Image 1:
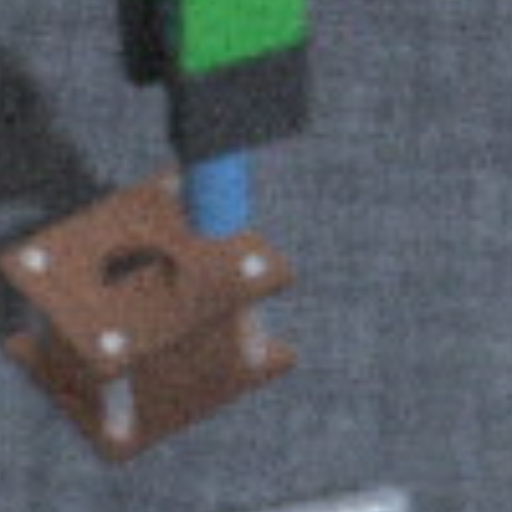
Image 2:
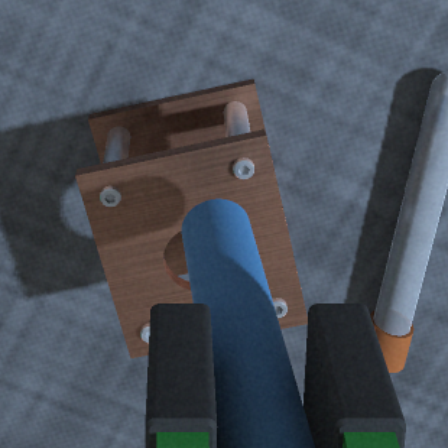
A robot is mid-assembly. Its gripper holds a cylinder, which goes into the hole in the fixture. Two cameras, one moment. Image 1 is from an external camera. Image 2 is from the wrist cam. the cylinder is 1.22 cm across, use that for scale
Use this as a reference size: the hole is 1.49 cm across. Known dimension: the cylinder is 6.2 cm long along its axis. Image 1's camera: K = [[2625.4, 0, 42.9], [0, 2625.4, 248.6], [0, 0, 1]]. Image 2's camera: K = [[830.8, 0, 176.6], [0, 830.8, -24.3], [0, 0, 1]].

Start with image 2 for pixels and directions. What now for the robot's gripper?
Swing the cylinder's rear end 5° left and 4° toward the camera, pivoting on its tip. Move the cylinder 3.0 mm left and 14.6 mm away from the camera. Then push it straight in.
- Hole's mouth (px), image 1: (137, 272)
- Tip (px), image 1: (214, 211)
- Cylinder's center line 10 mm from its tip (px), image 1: (212, 177)
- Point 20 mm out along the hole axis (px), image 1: (133, 195)
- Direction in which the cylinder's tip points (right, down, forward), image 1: [0.09, 0.60, 0.79]
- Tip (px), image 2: (215, 228)
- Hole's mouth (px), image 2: (201, 259)
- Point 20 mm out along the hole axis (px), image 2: (204, 330)
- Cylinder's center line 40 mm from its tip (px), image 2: (259, 419)
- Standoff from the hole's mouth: 11.8 mm
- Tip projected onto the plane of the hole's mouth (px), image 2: (212, 192)
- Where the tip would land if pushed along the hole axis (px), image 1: (215, 256)
